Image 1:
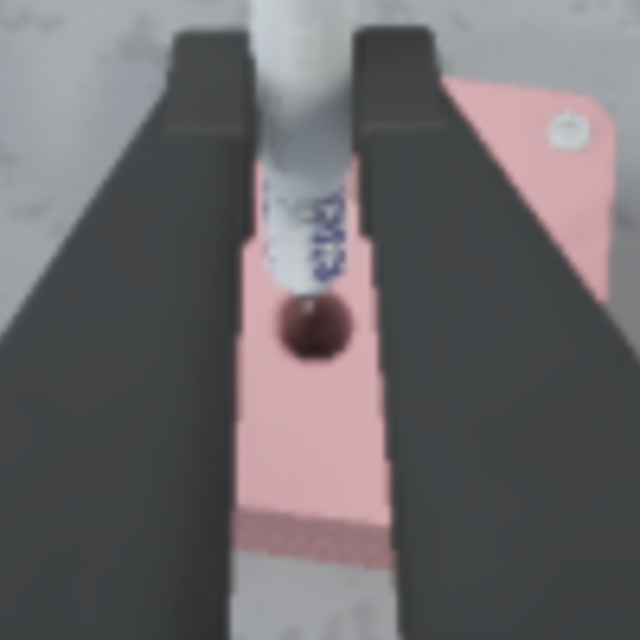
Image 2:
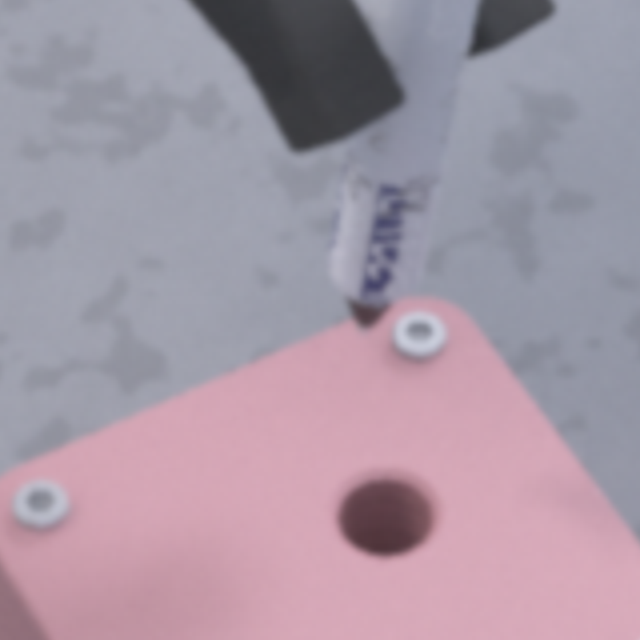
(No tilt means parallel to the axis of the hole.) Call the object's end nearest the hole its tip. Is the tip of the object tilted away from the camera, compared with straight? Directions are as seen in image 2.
Yes
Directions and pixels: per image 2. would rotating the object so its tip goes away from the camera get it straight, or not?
no
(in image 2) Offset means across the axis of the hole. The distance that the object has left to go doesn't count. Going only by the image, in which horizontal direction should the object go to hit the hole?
Rightward
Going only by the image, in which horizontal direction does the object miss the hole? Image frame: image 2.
Leftward
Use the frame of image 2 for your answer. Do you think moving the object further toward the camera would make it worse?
No
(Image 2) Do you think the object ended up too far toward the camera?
No
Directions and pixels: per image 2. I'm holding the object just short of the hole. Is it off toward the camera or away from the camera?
It's off away from the camera.
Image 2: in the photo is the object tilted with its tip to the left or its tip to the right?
left
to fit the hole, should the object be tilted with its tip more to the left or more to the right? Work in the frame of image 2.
right
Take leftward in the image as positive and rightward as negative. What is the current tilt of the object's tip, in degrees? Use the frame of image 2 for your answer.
5.5°
